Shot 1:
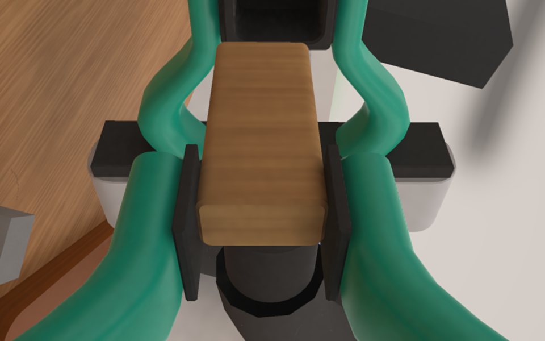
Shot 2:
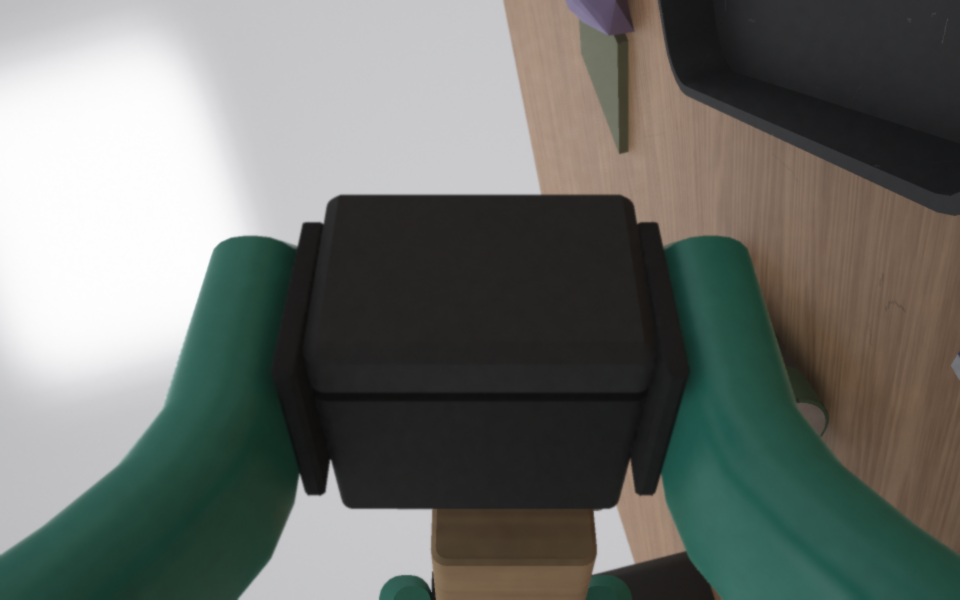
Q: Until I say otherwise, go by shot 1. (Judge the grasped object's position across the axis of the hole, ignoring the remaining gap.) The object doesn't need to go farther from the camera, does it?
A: No, it doesn't.
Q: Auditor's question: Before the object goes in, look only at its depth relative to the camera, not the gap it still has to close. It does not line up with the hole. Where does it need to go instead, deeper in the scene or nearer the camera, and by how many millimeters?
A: Nearer the camera, 1 mm
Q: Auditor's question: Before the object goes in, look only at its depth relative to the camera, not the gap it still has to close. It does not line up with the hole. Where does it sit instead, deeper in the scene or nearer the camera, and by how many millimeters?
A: Deeper in the scene, 1 mm
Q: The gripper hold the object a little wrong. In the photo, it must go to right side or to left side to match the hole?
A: Right side
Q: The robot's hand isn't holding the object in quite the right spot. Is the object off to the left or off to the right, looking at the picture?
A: It's off to the left.
